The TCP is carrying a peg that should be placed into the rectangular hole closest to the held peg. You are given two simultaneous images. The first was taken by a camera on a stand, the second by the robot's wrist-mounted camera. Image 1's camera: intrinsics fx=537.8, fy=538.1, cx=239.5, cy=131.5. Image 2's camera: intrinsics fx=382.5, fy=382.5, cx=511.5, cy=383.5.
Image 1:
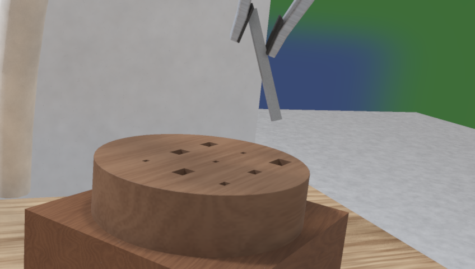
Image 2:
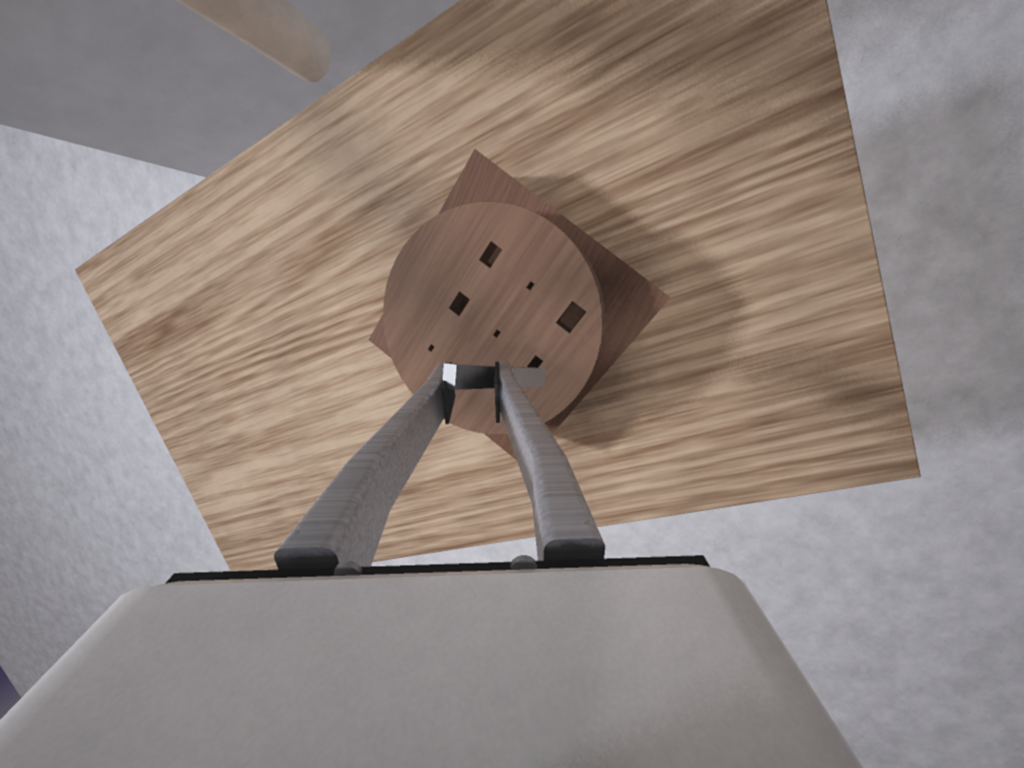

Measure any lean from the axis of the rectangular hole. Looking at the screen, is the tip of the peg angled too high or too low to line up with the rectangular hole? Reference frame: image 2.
Too low
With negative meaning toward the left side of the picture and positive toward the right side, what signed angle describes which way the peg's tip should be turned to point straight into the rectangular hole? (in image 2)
-18°
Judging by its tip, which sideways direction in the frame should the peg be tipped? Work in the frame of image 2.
Left
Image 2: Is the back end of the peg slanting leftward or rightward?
It slants leftward.
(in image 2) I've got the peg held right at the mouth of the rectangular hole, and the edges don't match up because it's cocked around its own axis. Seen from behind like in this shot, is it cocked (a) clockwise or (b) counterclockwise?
b
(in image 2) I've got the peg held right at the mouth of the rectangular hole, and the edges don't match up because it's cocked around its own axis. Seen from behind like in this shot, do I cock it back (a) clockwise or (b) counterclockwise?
a
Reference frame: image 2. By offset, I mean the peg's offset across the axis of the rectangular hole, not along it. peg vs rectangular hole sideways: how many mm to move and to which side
11.4 mm, left
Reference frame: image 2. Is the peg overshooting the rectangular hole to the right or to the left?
right
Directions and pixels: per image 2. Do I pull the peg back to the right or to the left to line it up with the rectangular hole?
left
